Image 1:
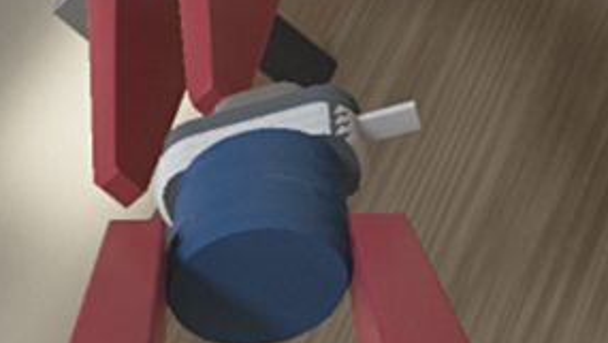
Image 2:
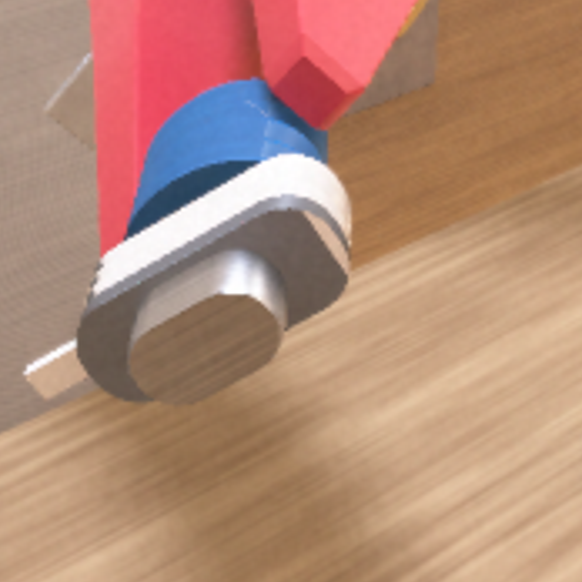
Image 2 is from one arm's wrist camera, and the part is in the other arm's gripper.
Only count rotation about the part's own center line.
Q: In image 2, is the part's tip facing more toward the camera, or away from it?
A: toward

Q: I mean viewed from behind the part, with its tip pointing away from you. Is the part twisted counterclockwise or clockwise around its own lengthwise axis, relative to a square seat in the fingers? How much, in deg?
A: 16.3° counterclockwise
